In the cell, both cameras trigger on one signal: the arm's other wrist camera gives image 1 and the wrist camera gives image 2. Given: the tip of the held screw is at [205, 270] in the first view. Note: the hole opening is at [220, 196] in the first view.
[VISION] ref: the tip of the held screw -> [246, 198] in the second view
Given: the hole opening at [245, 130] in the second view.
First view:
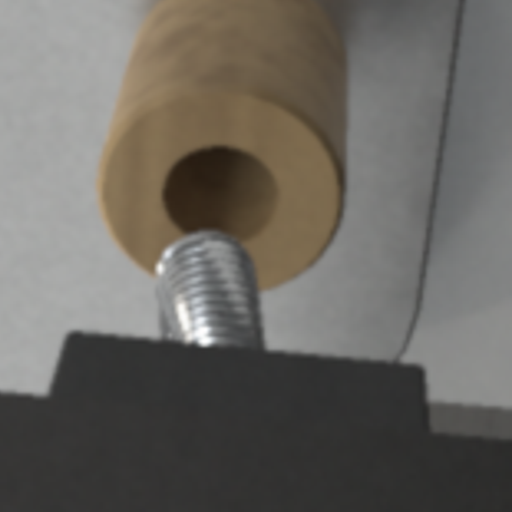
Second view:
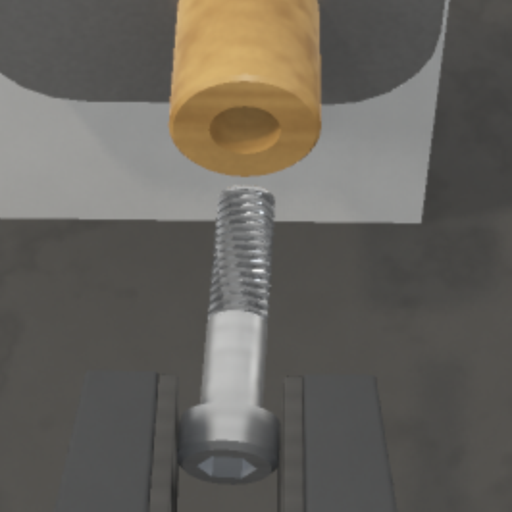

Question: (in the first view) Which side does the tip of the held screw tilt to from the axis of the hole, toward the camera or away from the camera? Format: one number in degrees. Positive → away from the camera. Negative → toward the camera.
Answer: -2
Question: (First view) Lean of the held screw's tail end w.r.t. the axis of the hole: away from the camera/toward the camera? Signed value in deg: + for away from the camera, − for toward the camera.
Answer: 2
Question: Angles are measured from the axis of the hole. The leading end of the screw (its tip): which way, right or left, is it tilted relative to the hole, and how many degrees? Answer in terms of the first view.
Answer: Left, 9°
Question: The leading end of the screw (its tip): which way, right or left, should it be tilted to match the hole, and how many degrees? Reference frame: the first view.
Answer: Right, 9°
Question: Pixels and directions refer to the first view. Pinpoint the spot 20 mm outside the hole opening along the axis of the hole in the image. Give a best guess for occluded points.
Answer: [183, 438]
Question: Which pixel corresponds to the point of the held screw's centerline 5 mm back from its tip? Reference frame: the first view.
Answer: [212, 334]
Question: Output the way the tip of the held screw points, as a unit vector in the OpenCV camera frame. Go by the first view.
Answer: [-0.15, -0.45, 0.88]
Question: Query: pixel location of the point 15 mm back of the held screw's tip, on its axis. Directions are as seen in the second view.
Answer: [234, 369]
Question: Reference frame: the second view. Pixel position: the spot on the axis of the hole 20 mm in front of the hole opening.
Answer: [239, 326]
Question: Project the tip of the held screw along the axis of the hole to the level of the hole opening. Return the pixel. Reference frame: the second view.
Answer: [248, 129]
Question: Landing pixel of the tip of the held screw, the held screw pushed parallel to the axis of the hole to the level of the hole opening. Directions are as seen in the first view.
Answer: [218, 191]
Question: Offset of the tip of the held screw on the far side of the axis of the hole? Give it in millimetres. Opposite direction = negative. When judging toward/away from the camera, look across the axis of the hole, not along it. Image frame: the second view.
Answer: -0.2
